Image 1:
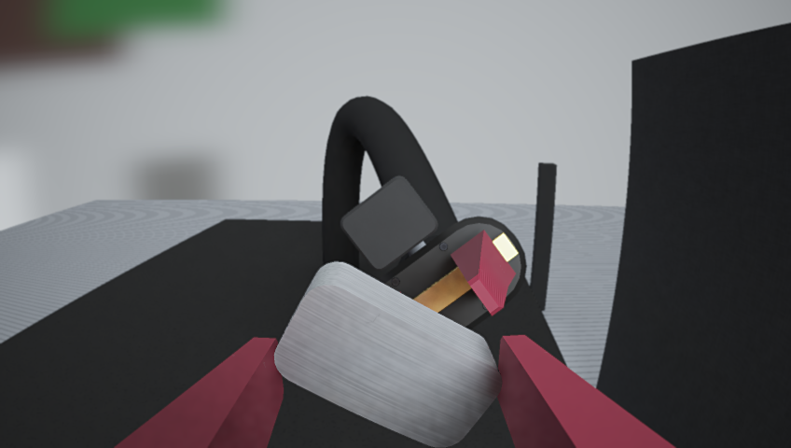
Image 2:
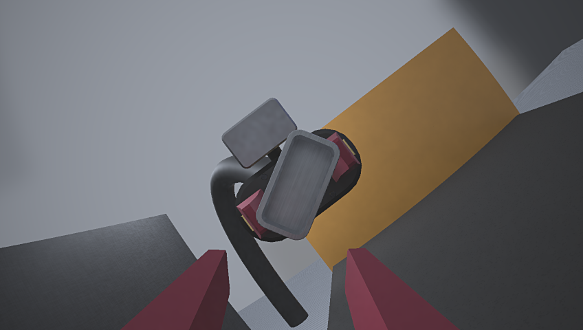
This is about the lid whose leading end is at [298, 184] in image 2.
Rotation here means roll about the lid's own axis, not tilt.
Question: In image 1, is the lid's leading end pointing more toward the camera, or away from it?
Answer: away
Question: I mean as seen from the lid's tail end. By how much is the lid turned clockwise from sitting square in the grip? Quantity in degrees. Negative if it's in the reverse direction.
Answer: 31
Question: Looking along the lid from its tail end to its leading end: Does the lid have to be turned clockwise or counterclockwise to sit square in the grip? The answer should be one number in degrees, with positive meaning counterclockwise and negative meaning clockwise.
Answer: 31
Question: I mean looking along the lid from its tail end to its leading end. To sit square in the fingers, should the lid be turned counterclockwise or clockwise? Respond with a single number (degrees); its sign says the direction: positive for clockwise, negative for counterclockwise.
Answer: -31
